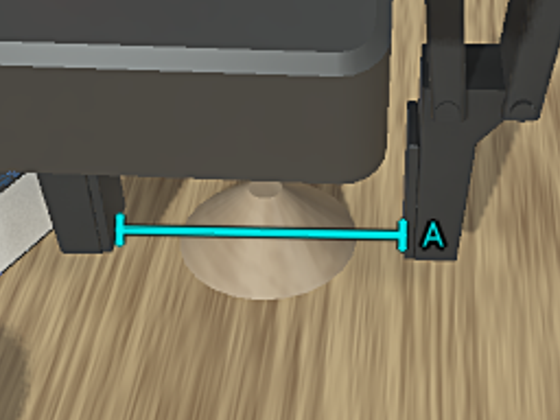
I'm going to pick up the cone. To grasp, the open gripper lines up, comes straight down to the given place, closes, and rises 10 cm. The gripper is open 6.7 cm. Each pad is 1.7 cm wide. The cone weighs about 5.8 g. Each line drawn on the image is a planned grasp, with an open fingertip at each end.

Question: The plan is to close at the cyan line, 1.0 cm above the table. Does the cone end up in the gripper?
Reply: No.
